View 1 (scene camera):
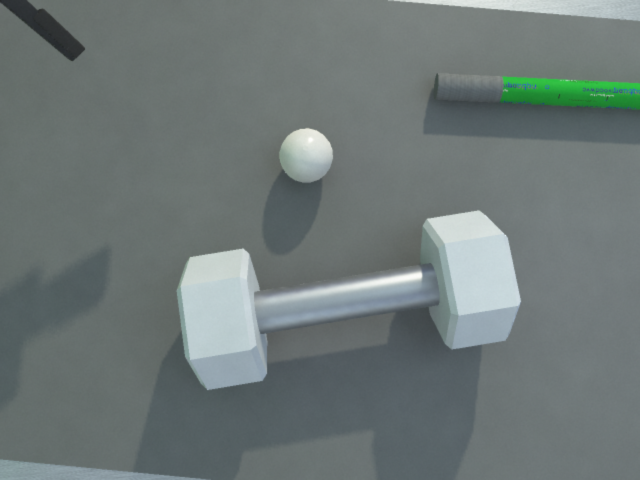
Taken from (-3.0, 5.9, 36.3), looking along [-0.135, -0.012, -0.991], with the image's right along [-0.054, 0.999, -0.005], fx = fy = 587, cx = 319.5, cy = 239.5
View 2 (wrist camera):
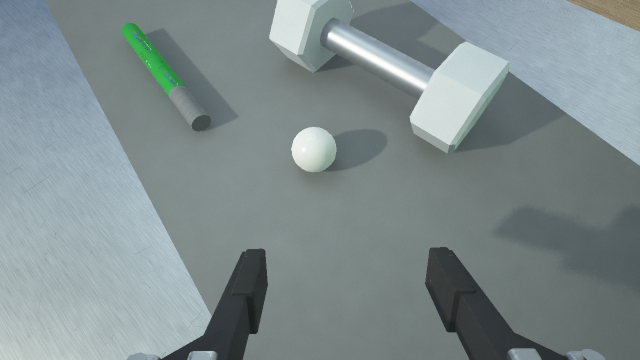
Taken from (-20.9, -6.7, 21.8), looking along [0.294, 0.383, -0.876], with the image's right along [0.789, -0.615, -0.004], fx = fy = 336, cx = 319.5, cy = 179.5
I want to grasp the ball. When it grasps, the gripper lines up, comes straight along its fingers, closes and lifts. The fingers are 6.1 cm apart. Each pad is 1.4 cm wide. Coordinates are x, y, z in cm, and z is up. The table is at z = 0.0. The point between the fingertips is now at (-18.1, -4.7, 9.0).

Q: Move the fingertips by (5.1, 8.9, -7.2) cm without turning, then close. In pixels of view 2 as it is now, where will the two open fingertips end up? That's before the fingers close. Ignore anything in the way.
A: (271, 150) and (356, 150)

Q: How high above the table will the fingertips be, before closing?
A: 1.8 cm

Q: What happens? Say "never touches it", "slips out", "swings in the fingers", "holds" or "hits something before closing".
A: holds

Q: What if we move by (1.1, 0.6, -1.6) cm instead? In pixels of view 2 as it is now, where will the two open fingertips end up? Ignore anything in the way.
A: (286, 250) and (424, 249)

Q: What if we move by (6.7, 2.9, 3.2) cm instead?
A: (358, 82) and (514, 81)

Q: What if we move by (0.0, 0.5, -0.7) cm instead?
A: (262, 261) and (412, 260)

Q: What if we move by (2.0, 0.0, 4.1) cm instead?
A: (303, 189) and (512, 187)

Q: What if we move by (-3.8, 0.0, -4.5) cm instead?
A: (212, 342) and (343, 341)

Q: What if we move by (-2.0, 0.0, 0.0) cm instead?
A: (220, 301) and (388, 300)

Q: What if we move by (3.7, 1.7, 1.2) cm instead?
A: (316, 169) and (468, 168)
